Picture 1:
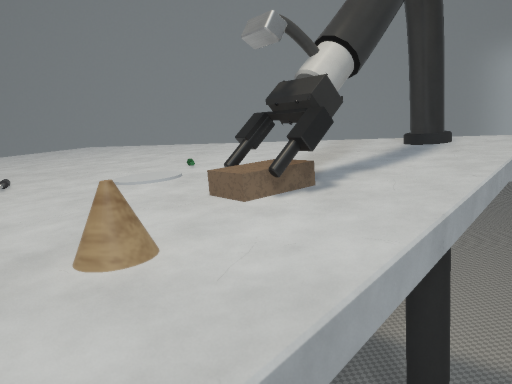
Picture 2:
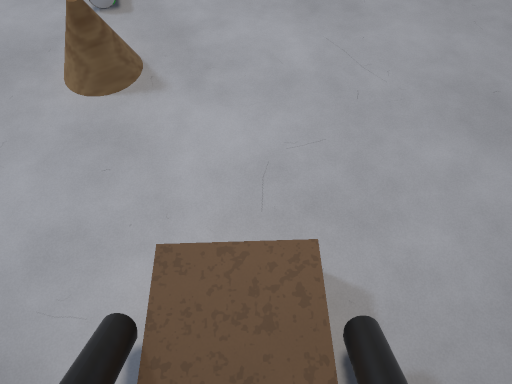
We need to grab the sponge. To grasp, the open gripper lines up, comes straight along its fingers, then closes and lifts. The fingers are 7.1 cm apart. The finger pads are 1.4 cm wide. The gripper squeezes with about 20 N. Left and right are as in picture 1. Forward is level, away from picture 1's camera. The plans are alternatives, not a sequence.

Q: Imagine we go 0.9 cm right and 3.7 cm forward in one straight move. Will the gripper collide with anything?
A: Yes.

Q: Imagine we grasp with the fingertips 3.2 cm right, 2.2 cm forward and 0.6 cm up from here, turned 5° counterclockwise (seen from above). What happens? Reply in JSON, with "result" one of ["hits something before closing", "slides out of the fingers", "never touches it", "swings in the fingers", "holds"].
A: {"result": "slides out of the fingers"}

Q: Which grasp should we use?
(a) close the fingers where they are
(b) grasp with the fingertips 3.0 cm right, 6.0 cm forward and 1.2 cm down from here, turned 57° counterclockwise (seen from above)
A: (a)
